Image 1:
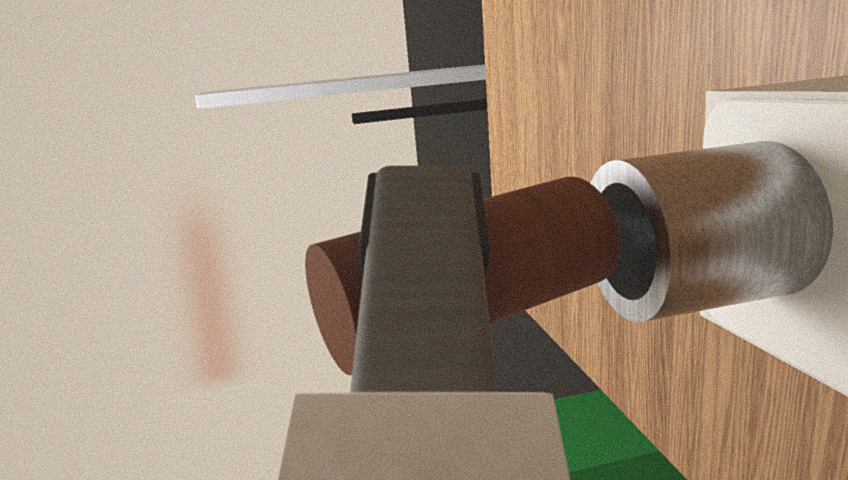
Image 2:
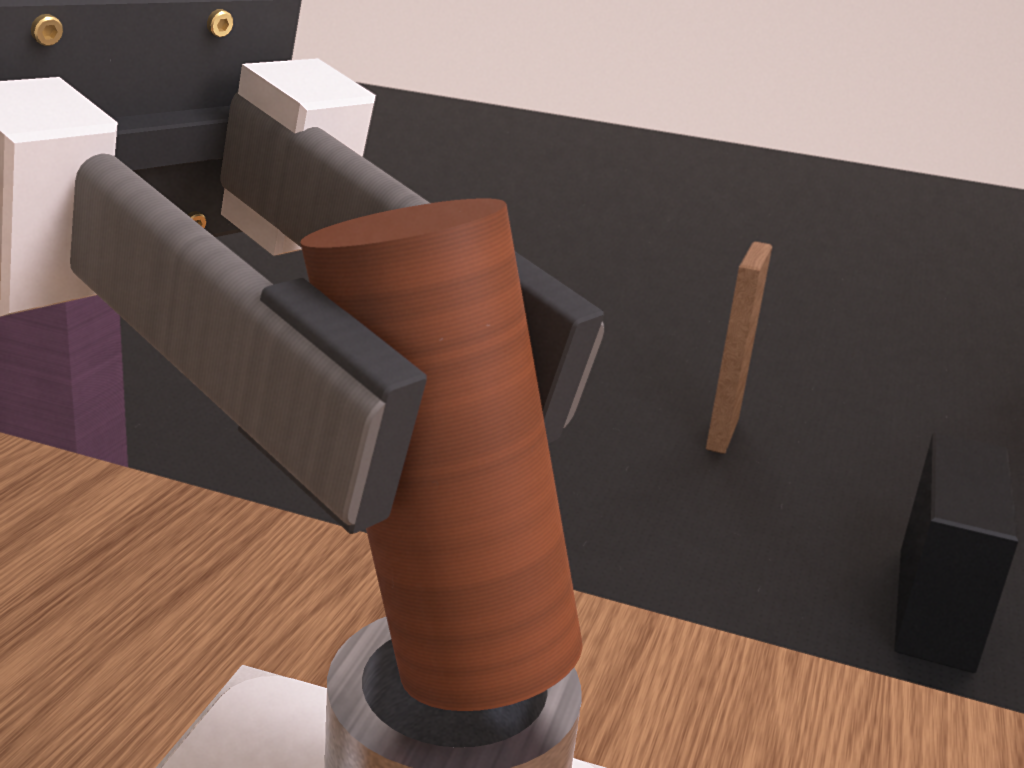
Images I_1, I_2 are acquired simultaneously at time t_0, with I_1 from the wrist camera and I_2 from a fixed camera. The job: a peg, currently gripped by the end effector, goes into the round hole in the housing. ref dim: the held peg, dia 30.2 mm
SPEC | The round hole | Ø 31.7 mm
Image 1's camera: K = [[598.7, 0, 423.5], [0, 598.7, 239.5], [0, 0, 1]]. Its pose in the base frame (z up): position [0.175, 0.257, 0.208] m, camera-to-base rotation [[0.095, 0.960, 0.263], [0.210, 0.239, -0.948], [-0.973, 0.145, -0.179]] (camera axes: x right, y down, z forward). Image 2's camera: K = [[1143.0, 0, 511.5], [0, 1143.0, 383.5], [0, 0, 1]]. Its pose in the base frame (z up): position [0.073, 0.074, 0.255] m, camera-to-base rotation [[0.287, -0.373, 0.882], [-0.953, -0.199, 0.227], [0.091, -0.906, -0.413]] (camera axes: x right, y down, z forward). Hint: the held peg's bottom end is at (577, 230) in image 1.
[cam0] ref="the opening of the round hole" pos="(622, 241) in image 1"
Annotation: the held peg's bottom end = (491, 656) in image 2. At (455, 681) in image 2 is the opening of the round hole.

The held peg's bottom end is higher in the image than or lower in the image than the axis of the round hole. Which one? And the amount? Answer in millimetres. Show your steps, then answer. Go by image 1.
Tip at (577, 230), round hole at (622, 241)
Gap along the axis ≈ 9.4 mm
Pushed straight in, it lands at (609, 225)
Its miss has a component of 17.6 px up in the image
Scale that way ≈ 3.69 px/mm
Offset = 17.6 / 3.69 = 4.8 mm
So: 4.8 mm higher
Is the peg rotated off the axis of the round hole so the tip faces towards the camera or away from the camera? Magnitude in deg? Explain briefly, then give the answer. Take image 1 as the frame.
If it were straight, the peg would be seen about 65° from end-on
It's seen about 51° from end-on
Its tail end leans 65 - 51 = 14° towards the camera, so its tip points away from the camera
So: 14° away
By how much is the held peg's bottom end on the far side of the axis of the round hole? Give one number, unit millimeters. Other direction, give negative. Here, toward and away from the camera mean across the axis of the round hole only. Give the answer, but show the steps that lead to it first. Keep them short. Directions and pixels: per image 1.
Image 1: tip at (577, 230), round hole at (622, 241)
Image 2: tip at (491, 656), round hole at (455, 681)
Let g be the gap along the axis, d the offset away from image 1's camera, and s the offset downward in image 1
s ≈ -4.8 mm
In image 1 it looks 10.8 mm out along the axis: 0.88 g + 0.47 d + 0.01 s = 10.8
In image 2 it looks 5.5 mm across the axis (right is positive): 1.0 d - 0.03 s = 5.5
Solving: g = 9.5 mm, d = 5.4 mm
So: 5.4
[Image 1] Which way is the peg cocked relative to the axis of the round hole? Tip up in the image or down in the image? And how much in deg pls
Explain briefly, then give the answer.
Tip at (577, 230)
50 mm back along its center line: (418, 281)
If it were straight, that would be at (398, 258)
The difference has a component of 25.9 px down in the image
At about 4.04 px/mm, that's 25.9 / 4.04 = 6.4 mm
Its tail end leans asin(6.4 / 50) = 7° that way, so its tip points up in the image
So: 7° up
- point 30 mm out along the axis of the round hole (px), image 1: (515, 258)
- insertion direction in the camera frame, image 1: [0.97, -0.15, 0.18]
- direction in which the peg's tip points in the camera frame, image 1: [0.87, -0.25, 0.43]
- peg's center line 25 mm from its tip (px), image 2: (463, 518)
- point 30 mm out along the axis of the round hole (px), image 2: (468, 531)
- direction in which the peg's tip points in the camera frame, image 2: [0.17, 0.94, 0.29]
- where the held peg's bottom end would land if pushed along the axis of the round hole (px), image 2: (486, 702)
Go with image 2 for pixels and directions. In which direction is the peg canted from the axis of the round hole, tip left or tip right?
right
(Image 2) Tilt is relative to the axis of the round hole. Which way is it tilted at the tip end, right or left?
right
